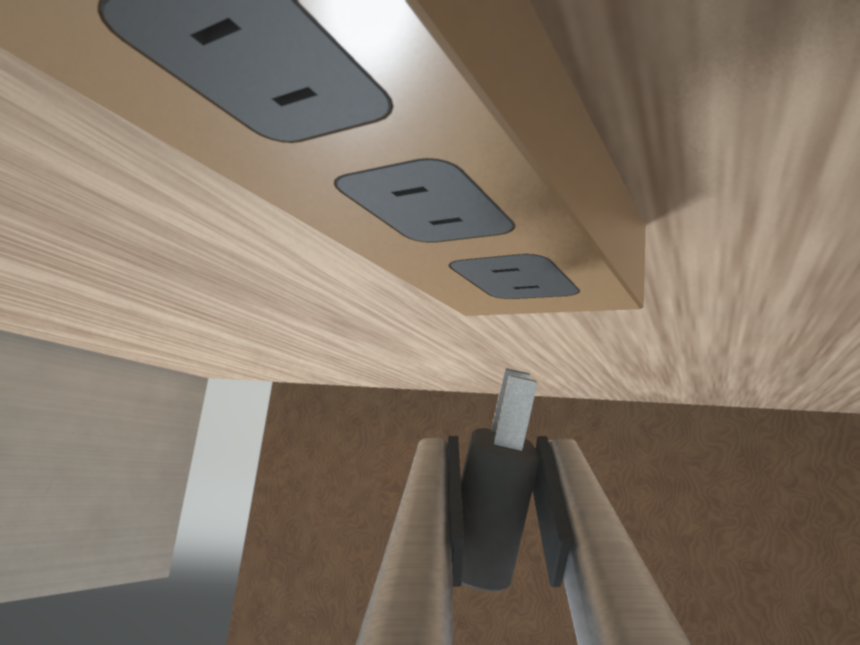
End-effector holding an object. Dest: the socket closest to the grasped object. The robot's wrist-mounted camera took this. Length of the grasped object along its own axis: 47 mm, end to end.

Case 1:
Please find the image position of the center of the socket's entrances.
[516, 279]
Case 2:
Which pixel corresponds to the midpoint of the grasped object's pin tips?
[520, 373]
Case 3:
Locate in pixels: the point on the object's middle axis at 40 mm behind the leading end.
[483, 538]
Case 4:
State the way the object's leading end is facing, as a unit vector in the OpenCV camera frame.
[0.21, -0.98, -0.05]
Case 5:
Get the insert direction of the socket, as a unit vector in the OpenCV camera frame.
[0.11, -0.97, 0.23]
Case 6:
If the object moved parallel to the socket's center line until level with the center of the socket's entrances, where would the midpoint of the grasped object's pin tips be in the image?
[527, 283]
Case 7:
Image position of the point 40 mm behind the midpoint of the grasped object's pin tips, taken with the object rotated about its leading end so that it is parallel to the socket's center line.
[507, 555]
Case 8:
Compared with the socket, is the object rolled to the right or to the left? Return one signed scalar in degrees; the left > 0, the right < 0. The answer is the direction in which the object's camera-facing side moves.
-30
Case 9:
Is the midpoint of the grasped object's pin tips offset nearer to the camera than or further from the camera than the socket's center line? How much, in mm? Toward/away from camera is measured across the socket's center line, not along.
Further, 2.7 mm
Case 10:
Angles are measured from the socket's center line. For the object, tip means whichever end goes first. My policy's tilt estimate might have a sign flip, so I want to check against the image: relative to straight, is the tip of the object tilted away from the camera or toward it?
The tip is tilted toward the camera.
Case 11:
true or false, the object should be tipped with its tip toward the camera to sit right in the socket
false
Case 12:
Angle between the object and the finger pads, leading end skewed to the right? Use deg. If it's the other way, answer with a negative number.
12
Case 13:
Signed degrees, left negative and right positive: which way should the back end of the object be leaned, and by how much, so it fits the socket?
+8°
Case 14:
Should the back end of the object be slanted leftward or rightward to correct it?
It should be slanted rightward.
